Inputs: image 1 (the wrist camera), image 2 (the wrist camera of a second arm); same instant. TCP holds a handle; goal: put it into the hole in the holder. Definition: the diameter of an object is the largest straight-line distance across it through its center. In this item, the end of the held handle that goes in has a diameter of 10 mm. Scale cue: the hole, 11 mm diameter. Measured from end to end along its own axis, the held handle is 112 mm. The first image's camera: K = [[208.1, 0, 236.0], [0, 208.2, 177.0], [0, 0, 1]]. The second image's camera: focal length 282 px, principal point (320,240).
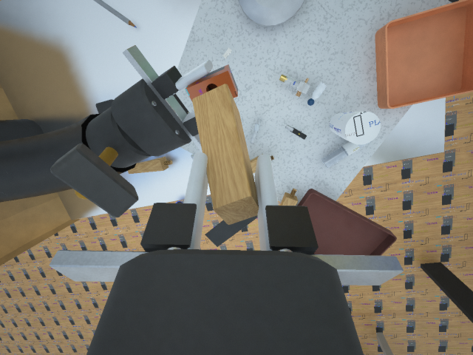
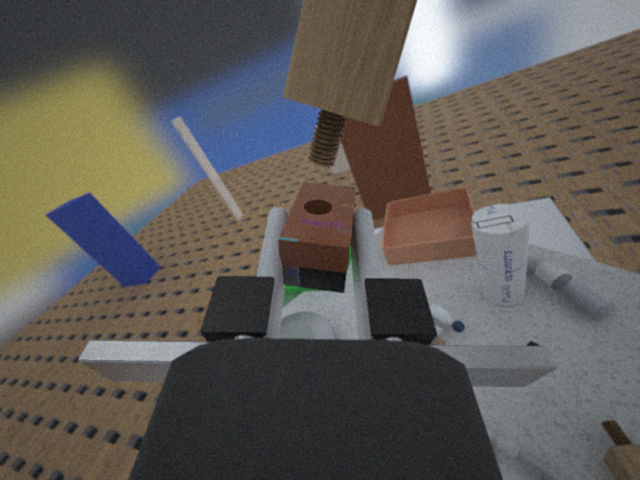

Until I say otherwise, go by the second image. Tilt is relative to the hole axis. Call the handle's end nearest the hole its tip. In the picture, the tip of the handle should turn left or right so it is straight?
right
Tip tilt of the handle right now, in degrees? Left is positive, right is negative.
+12°
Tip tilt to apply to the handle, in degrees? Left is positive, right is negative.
-12°
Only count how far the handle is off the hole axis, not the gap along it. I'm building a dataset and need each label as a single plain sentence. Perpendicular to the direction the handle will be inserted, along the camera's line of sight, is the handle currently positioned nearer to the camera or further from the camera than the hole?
It is positioned further from the camera.
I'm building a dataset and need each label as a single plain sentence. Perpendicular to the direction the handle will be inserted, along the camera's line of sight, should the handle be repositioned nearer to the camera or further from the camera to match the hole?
It should be repositioned nearer to the camera.
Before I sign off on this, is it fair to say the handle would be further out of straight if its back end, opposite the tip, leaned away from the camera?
Yes
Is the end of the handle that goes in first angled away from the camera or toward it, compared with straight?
toward
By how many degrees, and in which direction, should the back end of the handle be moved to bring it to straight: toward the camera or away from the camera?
5°, toward the camera
